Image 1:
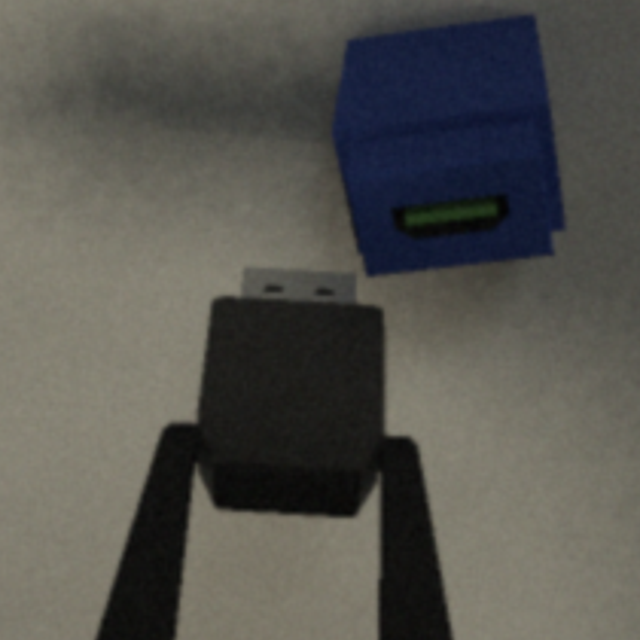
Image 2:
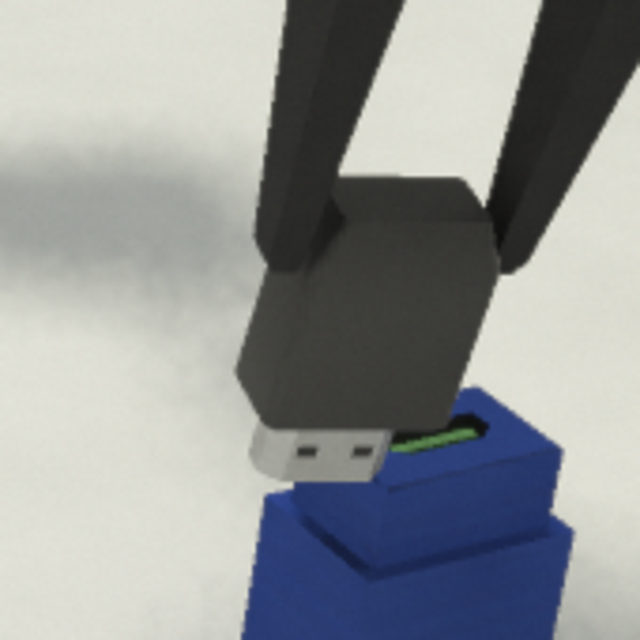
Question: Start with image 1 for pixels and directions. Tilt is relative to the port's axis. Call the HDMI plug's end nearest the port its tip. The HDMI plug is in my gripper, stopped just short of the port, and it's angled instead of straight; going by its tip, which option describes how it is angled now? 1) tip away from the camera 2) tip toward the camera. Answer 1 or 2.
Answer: 2

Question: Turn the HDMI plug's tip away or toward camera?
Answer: away

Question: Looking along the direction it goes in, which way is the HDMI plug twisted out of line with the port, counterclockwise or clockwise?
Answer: It's twisted 15° clockwise out of line.

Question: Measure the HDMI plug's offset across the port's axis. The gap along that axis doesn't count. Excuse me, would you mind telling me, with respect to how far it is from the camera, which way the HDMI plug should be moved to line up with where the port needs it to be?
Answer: Nearer the camera

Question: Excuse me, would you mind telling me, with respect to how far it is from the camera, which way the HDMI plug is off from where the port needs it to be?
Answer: Too far from the camera

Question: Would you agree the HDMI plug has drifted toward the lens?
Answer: No

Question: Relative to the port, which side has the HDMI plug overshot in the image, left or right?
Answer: Left

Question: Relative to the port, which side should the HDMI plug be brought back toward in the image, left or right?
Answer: Right

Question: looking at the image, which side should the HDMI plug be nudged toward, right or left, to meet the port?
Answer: right

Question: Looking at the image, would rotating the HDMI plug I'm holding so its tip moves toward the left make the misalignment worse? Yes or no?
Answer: Yes
